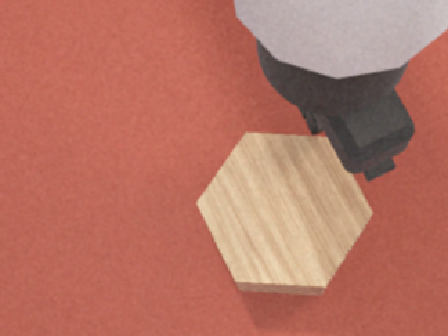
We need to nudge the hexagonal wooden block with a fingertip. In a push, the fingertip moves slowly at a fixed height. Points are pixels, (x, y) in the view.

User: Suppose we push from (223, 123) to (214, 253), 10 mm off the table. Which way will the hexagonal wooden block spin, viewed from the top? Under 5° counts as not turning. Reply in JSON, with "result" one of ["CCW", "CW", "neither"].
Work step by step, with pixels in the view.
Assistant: In the view, it goes mostly down.
The center of mass is at (284, 216).
The push's line passes left of the center of mass.
Pushing down, left of the center of mass, turns it counterclockwise.
Answer: {"result": "CCW"}
